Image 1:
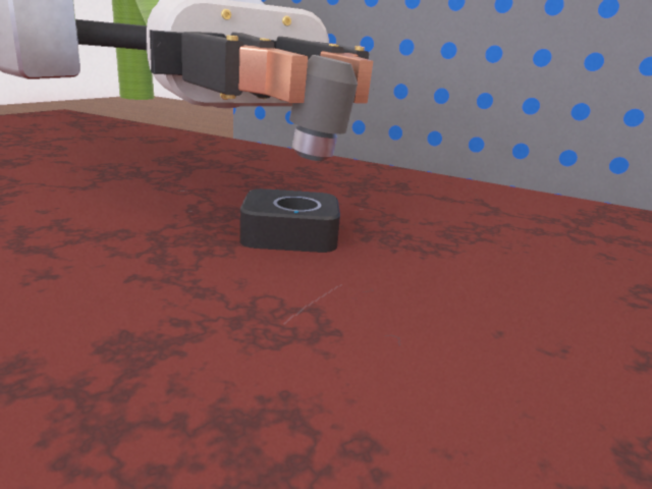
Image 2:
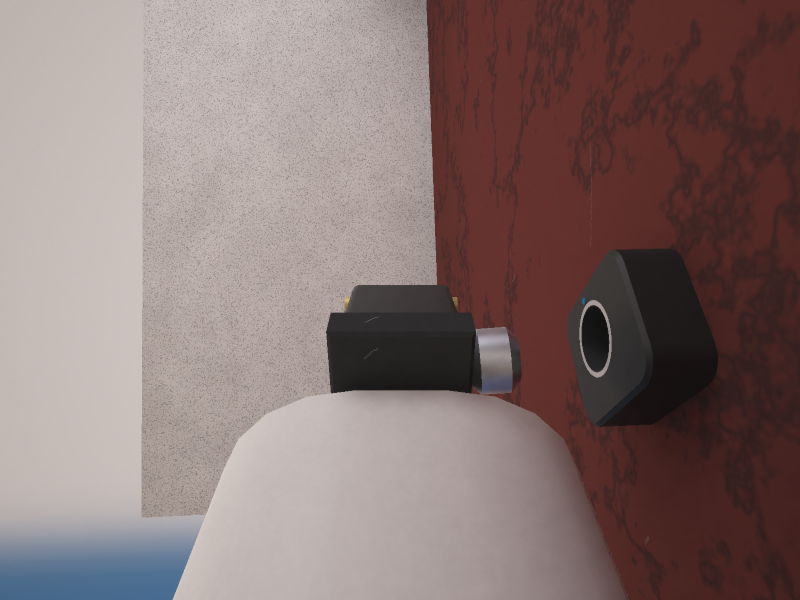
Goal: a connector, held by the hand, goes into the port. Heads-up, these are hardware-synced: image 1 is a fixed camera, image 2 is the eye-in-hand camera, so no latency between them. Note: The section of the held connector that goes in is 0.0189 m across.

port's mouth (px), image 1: [297, 203]
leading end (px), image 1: [311, 156]
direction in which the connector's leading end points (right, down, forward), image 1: [-0.22, 0.89, 0.39]
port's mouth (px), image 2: [594, 338]
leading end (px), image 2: [517, 358]
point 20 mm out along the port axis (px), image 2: [525, 340]
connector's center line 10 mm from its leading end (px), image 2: [482, 361]
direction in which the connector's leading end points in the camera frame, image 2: [0.99, -0.08, -0.08]
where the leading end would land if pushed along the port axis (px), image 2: [591, 356]
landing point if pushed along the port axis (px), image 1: [308, 202]
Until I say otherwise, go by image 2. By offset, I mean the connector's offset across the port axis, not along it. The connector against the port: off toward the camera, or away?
away
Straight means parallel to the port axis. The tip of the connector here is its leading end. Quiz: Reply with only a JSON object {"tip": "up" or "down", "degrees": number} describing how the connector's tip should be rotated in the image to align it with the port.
{"tip": "down", "degrees": 2}
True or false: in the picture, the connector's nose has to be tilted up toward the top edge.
False
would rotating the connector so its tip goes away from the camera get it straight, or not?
yes
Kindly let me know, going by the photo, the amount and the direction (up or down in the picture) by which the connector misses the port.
Down, 5.1 mm
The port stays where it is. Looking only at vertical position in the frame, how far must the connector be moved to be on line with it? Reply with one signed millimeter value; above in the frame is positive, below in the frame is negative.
+5.1 mm
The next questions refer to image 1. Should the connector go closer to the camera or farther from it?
Closer
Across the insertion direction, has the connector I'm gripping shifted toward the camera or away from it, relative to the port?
It has shifted away from the camera.
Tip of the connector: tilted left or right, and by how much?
Left by 8°
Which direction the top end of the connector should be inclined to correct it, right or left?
It should be inclined to the left.
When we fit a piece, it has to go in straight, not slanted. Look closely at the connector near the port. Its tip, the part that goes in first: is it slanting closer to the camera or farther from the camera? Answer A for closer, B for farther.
B
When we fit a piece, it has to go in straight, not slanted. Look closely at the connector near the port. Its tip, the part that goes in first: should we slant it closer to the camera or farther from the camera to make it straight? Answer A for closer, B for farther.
A
